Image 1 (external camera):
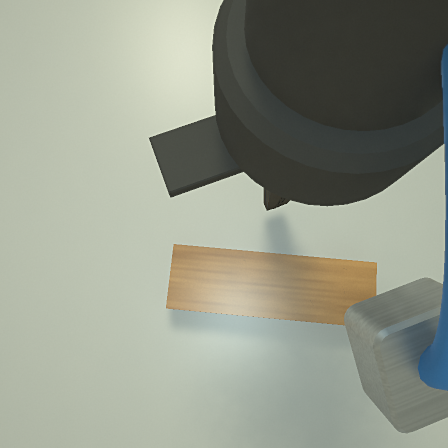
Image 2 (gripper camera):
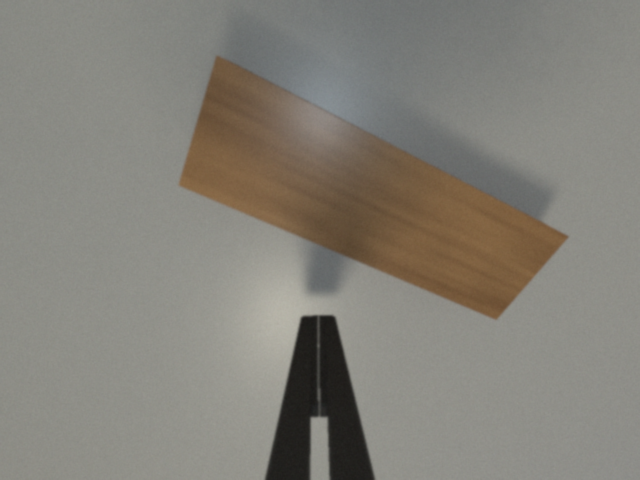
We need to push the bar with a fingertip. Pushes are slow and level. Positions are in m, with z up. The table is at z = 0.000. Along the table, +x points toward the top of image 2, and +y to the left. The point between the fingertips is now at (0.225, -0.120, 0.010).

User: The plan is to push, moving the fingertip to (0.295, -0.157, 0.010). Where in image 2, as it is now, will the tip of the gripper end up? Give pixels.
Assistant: (430, 142)

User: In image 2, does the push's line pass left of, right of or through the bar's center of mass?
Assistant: Right of it

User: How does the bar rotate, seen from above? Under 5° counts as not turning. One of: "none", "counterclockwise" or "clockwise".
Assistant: counterclockwise
